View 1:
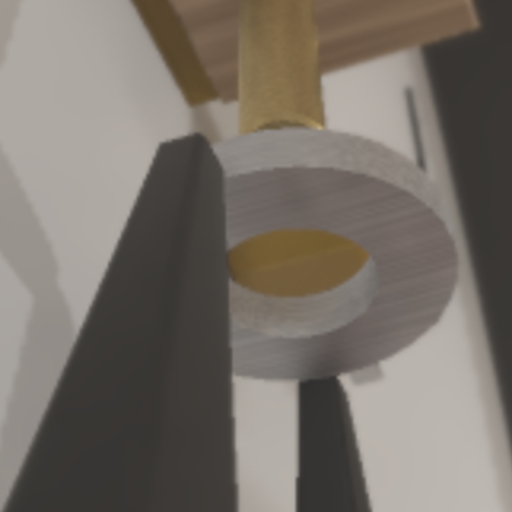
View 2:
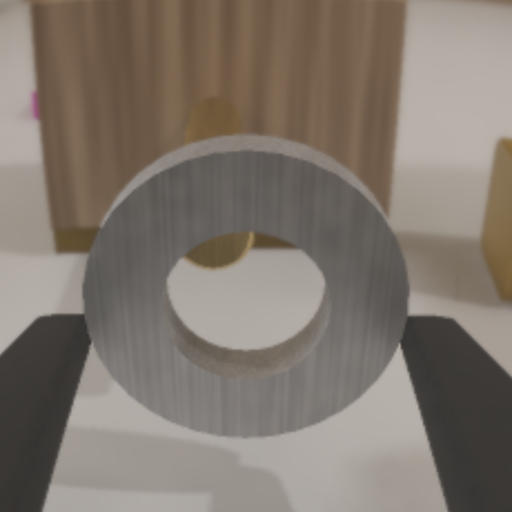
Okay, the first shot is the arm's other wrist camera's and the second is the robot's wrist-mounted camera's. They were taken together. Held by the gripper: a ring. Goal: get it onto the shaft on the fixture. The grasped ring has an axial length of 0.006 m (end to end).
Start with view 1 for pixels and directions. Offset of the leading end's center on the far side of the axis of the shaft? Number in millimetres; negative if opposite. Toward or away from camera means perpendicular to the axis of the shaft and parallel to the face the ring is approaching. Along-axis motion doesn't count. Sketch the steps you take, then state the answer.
View 1: leading end at (292, 245), shaft at (283, 149)
View 2: leading end at (246, 283), shaft at (213, 236)
Let g be the gap along the axis, d the offset away from view 1's camera, and s the offset to the right in view 1
s ≈ 0.4 mm
In view 1 it looks 10.7 mm out along the axis: 0.69 g + 0.73 d = 10.7
In view 2 it looks 3.6 mm across the axis (right is positive): 0.96 d + 0.28 s = 3.6
Solving: g = 11.7 mm, d = 3.6 mm
Answer: +3.6
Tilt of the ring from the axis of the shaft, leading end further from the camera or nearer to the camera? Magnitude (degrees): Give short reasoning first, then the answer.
Leading end at (292, 245)
10 mm back along its center line: (296, 314)
If it were straight, that would be at (296, 317)
The difference has a component of 2.4 px nearer to the camera
At about 5.79 px/mm, that's 2.4 / 5.79 = 0.4 mm
Its rear end leans asin(0.4 / 10) = 2° that way, so its leading end points further from the camera
Answer: 2 deg further
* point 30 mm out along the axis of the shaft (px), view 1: (294, 362)
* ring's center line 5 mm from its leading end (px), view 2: (245, 305)
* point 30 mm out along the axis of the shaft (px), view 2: (213, 373)
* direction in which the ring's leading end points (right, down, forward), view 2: [-0.02, -0.57, 0.82]
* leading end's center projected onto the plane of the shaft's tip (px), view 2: (242, 240)
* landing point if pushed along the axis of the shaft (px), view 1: (288, 171)
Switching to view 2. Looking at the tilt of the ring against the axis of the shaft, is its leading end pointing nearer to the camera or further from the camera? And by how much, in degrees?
1 deg further
